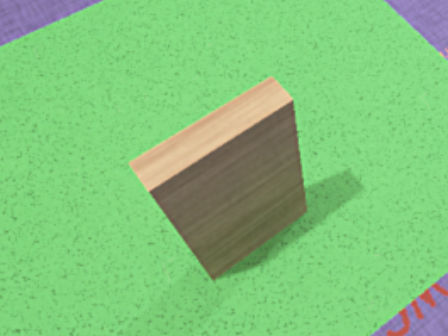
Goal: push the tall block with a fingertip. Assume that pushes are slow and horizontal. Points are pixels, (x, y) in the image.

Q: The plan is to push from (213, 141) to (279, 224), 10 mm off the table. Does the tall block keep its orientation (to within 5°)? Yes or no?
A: No
